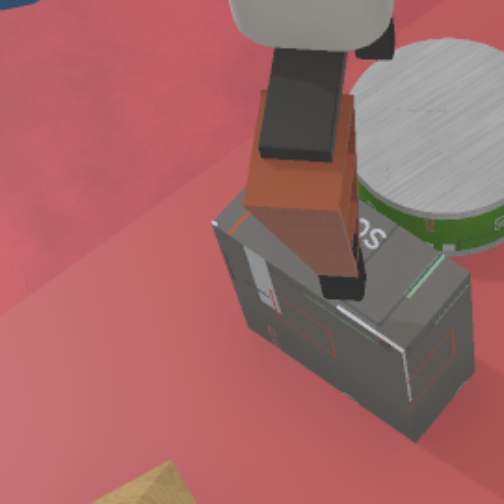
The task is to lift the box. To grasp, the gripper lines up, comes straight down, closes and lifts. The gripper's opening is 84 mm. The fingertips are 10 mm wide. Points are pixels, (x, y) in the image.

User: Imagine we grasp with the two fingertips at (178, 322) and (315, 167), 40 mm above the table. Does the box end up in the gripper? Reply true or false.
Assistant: false
